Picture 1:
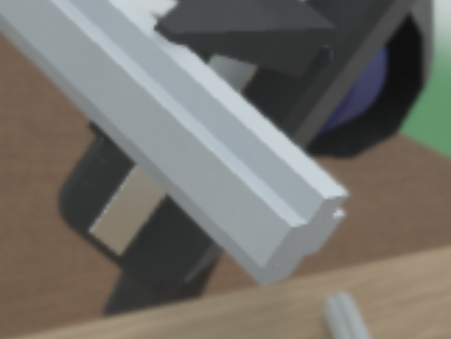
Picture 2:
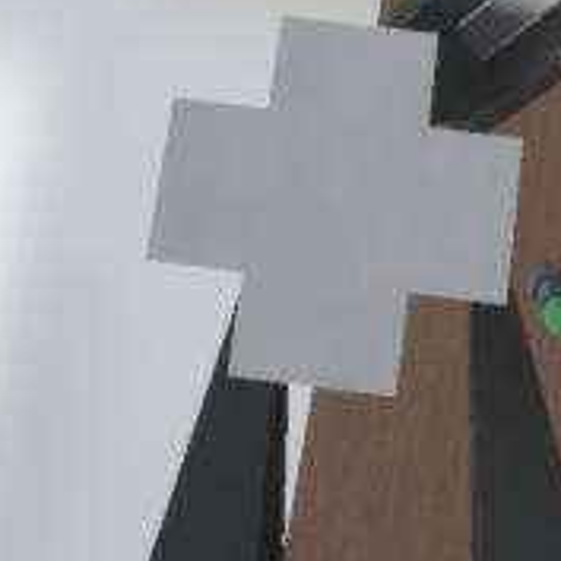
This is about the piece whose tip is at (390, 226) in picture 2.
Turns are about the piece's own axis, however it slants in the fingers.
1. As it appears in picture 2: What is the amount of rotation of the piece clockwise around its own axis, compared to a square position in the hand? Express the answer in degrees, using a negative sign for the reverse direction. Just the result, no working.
7

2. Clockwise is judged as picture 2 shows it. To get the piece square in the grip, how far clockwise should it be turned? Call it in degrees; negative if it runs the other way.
-7

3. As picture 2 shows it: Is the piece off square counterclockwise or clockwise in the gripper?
clockwise

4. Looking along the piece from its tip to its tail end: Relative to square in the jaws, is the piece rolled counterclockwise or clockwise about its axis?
counterclockwise
